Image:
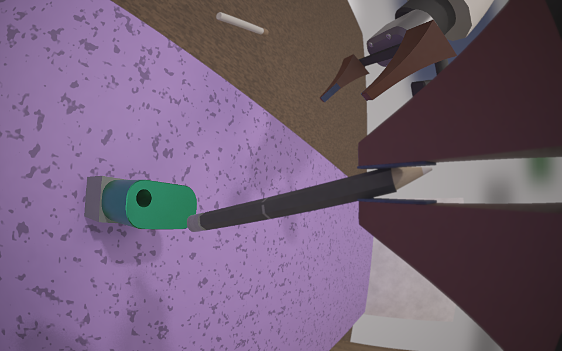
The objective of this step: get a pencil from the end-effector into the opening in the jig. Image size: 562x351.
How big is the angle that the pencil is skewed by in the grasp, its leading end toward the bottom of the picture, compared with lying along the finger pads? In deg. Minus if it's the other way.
+13
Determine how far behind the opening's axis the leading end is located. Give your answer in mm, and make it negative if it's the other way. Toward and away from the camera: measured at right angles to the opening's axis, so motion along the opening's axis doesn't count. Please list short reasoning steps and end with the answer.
Leading end at (192, 223), opening at (144, 198)
Gap along the axis ≈ 39.1 mm
Pushed straight in, it lands at (148, 216)
Its miss has a component of 6.6 px away from the viewer
Scale that way ≈ 1.51 px/mm
Offset = 6.6 / 1.51 = 4.4 mm
Answer: +4.4
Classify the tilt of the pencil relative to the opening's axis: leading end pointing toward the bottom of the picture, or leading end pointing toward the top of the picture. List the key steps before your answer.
Leading end at (192, 223)
50 mm back along its center line: (286, 204)
If it were straight, that would be at (290, 237)
The difference has a component of 32.8 px toward the top of the picture
At about 2.98 px/mm, that's 32.8 / 2.98 = 11.0 mm
Its back end leans asin(11.0 / 50) = 13° that way, so its leading end points toward the bottom of the picture
Answer: down
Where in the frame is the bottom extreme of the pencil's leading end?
(192, 230)
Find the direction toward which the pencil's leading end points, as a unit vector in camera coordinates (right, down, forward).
[-0.84, 0.24, 0.49]
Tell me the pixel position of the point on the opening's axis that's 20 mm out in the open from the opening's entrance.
(163, 200)
